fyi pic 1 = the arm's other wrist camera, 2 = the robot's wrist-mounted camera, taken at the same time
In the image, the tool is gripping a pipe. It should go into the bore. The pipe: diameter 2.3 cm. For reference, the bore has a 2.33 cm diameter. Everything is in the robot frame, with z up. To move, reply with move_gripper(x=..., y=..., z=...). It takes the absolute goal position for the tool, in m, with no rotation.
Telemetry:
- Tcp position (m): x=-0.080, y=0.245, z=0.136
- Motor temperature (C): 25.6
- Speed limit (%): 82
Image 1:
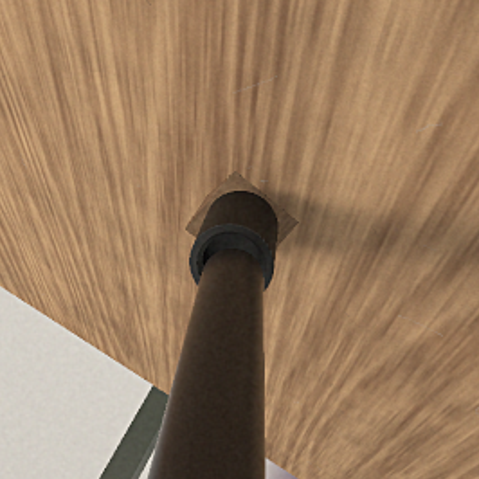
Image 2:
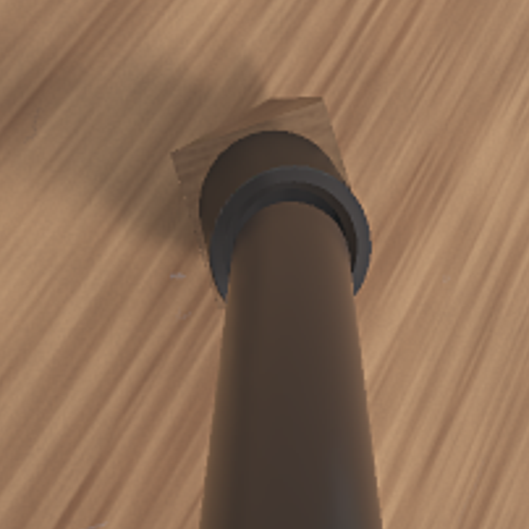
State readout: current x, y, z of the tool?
x=-0.080, y=0.245, z=0.136
